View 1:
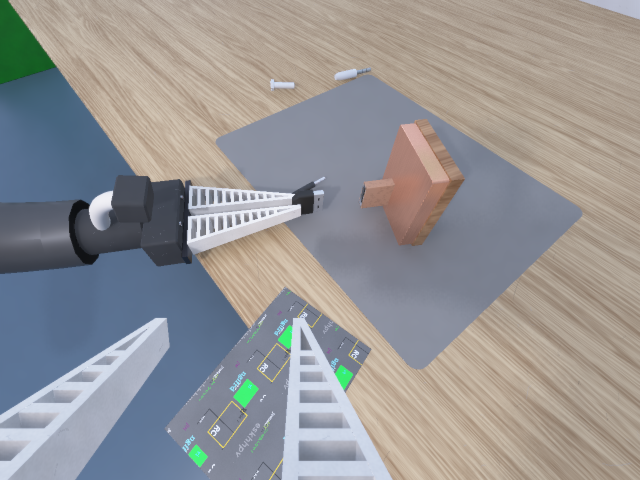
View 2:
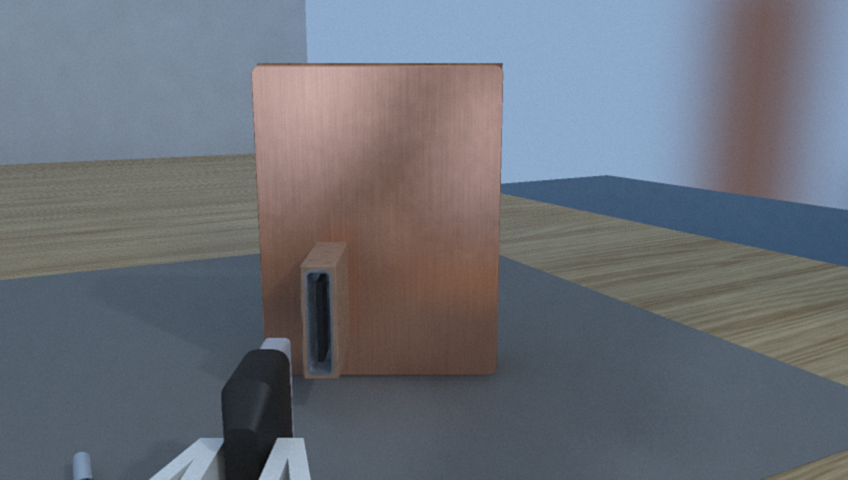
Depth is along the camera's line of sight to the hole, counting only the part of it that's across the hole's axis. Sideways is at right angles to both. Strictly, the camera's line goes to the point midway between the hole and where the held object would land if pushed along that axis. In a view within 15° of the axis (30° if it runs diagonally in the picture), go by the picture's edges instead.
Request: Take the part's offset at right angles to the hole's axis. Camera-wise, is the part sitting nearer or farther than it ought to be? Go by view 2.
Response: farther
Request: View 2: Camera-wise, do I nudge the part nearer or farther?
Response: nearer
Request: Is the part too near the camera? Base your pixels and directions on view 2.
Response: No
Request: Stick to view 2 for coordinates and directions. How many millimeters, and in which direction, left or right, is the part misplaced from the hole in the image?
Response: 1.1 mm, left
